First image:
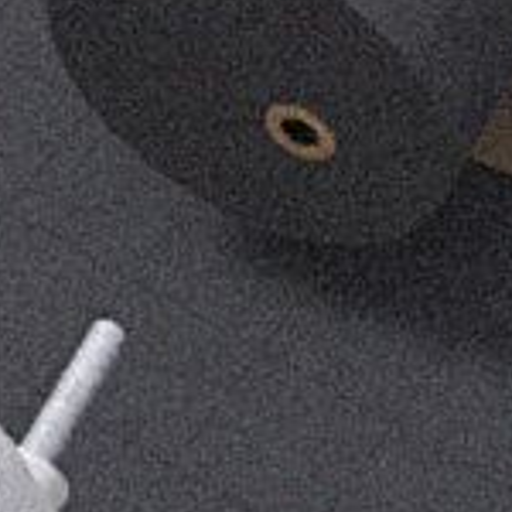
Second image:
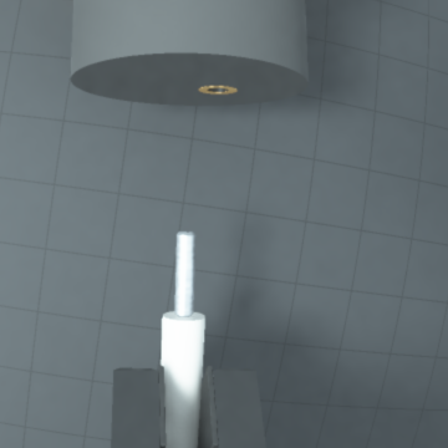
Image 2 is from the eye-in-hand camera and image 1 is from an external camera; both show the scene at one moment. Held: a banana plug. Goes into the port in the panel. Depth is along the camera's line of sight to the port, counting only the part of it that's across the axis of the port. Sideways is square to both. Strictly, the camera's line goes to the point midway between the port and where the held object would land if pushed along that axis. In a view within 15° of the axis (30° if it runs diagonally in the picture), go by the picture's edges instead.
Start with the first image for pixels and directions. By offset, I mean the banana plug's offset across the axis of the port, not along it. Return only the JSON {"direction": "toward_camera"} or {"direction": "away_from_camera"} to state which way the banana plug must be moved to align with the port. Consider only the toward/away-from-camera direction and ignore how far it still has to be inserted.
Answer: {"direction": "toward_camera"}
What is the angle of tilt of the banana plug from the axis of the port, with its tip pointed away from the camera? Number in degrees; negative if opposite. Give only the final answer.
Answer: -2
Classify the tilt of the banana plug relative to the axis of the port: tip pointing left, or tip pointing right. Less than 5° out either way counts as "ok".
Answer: ok
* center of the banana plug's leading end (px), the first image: (113,329)
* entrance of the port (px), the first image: (300,132)
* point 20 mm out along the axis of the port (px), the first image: (212,274)
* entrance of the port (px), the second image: (217,90)
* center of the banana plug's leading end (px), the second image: (186,231)
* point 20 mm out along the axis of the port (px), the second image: (216,184)
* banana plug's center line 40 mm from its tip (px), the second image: (179,410)
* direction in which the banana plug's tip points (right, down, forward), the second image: [0.01, -1.00, -0.10]
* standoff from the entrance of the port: 30.0 mm
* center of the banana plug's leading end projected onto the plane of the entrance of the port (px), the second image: (189,89)
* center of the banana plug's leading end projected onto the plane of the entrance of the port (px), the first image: (249,115)
